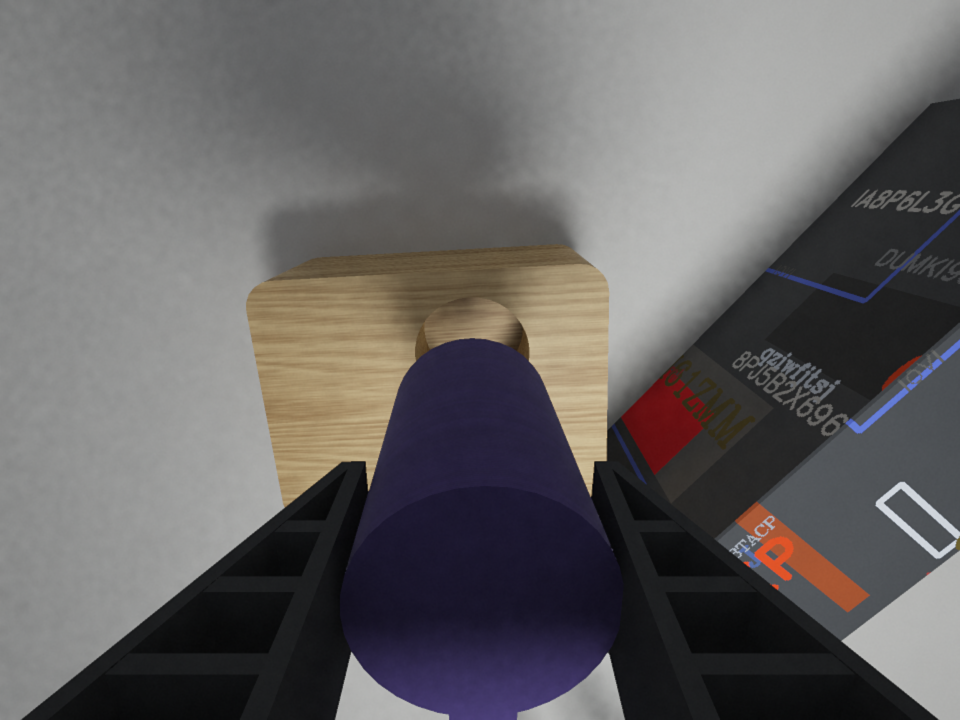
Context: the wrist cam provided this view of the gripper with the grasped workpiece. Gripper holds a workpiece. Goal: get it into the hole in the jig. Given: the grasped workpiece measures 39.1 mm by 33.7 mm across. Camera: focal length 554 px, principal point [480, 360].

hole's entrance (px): [472, 353]
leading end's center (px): [472, 412]
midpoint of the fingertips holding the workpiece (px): [479, 510]
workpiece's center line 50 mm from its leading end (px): [480, 563]
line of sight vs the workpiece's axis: 24 deg
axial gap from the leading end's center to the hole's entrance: 45.3 mm
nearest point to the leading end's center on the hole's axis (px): [468, 416]
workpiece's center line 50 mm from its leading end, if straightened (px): [466, 563]
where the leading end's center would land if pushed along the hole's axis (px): [474, 350]
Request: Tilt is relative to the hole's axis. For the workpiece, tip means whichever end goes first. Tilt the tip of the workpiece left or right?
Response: Right
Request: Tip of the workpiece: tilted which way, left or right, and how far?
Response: 2° to the left
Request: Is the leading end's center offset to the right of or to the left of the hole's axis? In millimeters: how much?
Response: right, 0.7 mm
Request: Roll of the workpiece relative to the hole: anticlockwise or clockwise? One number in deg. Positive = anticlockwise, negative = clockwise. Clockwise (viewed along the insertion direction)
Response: -3
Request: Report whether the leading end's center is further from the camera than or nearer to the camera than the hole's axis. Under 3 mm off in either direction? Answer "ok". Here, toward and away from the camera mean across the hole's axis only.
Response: ok
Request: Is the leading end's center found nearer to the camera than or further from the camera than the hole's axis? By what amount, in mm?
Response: nearer, 1.0 mm
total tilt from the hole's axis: 2 deg
